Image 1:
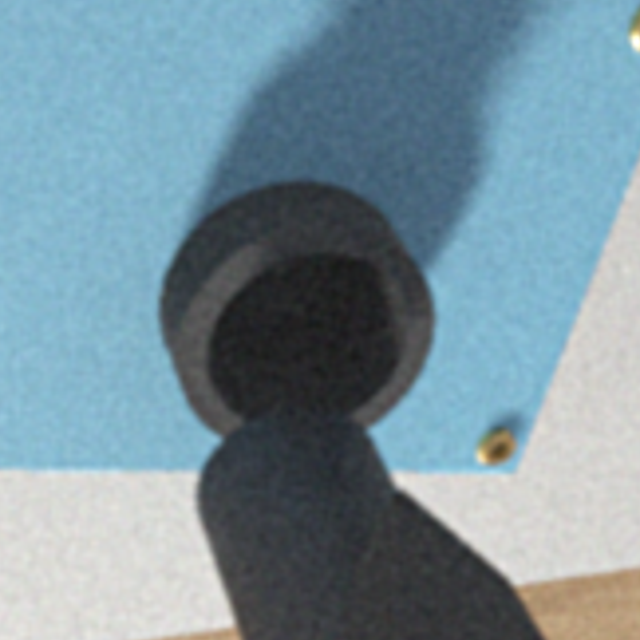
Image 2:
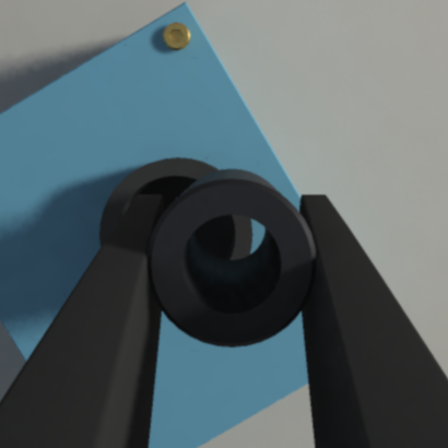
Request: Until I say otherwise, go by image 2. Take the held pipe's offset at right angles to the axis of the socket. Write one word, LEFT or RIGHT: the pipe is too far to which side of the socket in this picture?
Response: RIGHT

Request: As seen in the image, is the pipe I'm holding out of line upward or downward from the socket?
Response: upward
